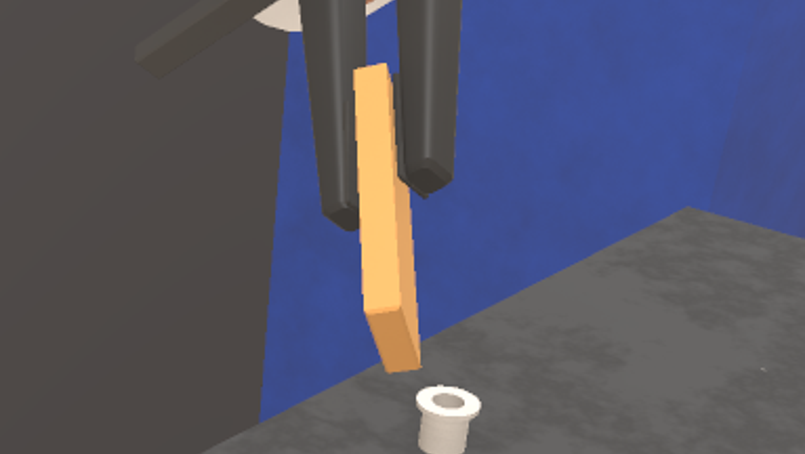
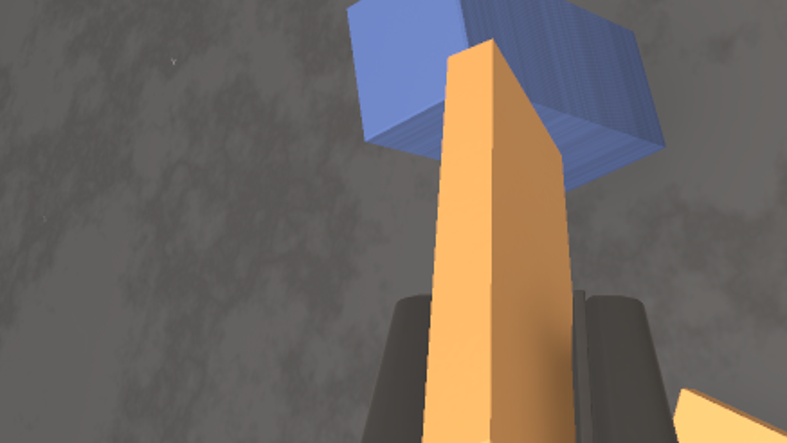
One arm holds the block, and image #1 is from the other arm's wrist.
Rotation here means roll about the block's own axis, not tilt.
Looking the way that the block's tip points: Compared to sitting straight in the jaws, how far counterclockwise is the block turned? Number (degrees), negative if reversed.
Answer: 26
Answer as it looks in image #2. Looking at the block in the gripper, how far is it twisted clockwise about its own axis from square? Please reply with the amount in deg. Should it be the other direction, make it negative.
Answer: -26
